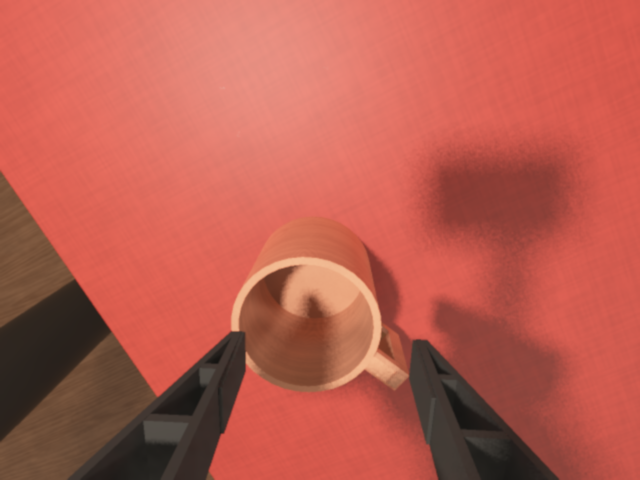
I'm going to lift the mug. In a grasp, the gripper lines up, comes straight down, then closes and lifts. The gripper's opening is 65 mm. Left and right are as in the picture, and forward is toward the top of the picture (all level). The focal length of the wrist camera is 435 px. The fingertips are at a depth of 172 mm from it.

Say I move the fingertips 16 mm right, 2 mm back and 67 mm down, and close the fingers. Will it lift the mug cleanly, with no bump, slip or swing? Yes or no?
Yes
